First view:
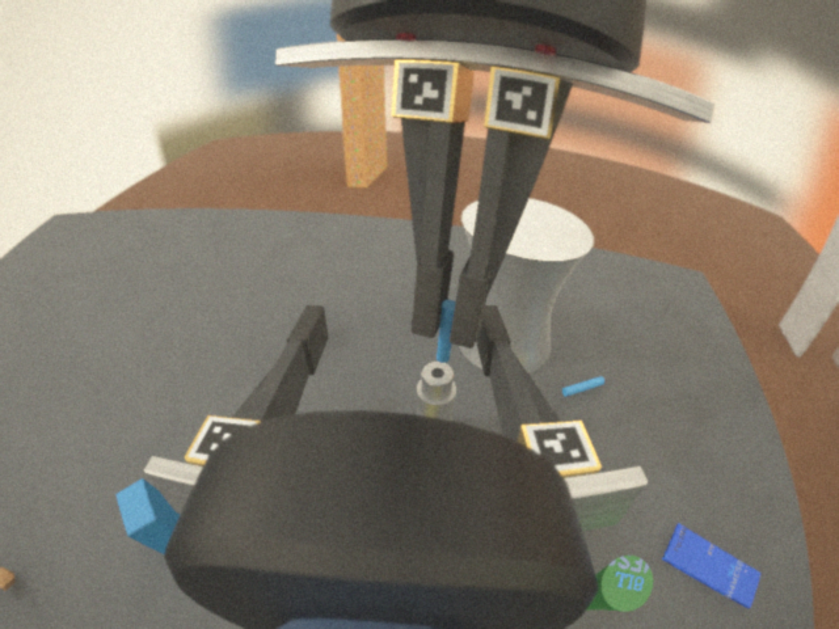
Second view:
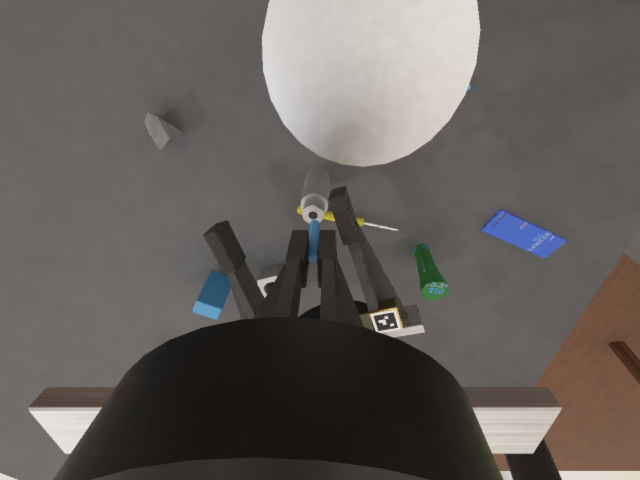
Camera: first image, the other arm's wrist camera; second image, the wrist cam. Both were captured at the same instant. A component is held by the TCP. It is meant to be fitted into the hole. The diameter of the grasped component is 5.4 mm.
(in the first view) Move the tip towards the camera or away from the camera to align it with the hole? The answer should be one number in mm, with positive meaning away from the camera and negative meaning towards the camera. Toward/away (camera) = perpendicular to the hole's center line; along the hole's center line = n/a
-0.3

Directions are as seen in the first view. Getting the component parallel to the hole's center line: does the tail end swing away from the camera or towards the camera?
Away

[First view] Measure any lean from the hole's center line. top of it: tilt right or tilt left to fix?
left

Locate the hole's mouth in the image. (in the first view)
(437, 372)

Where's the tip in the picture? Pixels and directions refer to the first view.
(443, 358)

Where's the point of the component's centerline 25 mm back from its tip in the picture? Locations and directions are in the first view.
(448, 314)

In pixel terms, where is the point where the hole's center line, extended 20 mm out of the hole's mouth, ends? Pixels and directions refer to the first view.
(439, 339)

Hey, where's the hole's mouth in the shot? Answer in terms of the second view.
(313, 215)

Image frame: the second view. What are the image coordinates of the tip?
(314, 223)

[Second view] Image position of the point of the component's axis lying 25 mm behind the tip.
(313, 253)

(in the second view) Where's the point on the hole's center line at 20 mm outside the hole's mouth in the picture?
(310, 235)

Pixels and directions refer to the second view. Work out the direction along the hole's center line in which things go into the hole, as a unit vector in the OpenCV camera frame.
[0.03, -0.61, 0.79]

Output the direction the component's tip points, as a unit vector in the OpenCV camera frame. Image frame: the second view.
[-0.02, -0.65, 0.76]

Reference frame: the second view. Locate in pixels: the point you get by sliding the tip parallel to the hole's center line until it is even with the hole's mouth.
(315, 214)

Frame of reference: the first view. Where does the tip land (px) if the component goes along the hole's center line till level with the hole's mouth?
(441, 372)

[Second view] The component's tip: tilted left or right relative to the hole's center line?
Left
